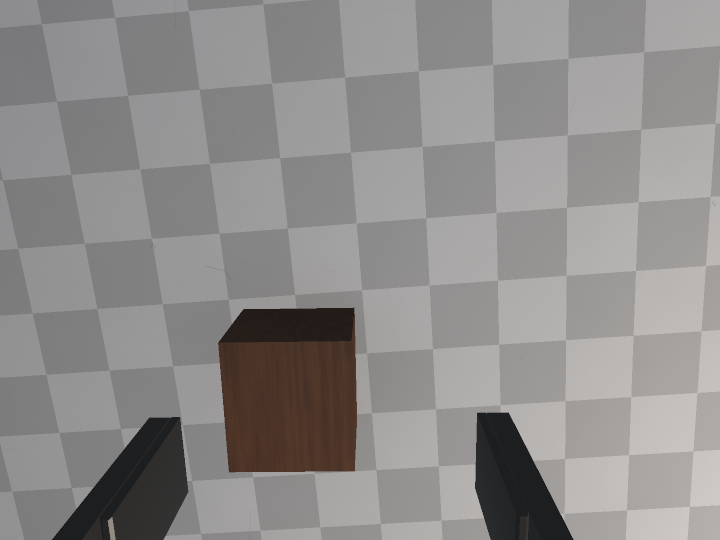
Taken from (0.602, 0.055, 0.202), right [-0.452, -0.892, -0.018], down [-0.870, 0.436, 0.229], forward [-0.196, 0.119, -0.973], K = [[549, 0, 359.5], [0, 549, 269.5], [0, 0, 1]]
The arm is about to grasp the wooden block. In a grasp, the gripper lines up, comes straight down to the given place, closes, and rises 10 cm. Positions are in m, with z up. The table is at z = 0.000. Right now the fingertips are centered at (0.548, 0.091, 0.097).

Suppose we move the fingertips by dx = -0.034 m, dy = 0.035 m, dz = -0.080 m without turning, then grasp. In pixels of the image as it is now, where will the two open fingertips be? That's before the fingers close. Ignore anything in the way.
(222, 446) and (387, 444)

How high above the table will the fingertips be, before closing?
0.017 m

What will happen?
It's held firmly, and lifts cleanly.
